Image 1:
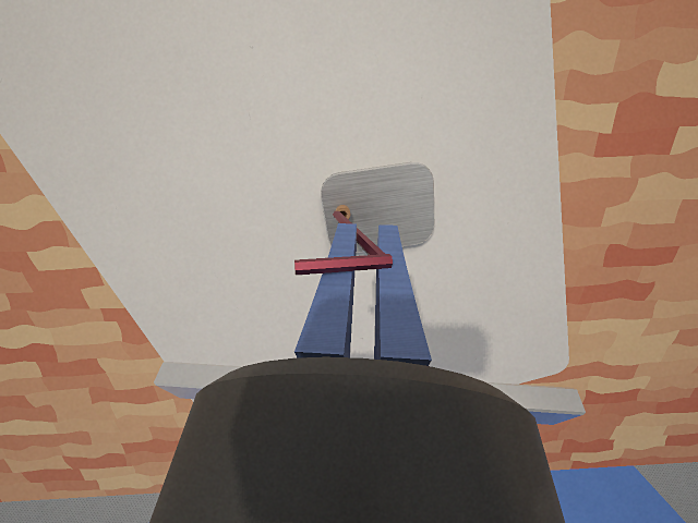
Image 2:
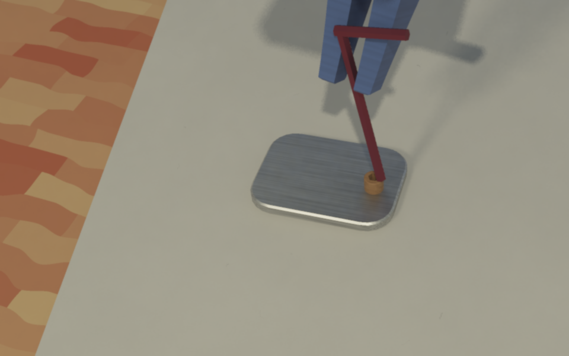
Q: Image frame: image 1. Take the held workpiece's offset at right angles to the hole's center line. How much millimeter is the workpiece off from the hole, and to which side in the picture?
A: 4 mm to the left
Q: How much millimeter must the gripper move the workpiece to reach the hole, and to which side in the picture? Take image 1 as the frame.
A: 4 mm to the right
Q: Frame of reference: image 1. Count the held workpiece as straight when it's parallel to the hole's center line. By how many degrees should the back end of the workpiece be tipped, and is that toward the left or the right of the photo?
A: 11°, toward the left.
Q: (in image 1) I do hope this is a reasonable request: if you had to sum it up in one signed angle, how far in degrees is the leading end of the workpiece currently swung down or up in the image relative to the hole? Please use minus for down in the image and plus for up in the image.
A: -2°
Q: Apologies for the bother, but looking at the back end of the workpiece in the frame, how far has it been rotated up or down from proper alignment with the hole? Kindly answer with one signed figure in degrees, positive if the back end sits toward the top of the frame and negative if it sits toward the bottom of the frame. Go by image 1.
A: +2°
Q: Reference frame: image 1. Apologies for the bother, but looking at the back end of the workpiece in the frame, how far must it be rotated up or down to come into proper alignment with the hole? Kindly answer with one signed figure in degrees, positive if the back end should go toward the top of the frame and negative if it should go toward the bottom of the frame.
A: -2°
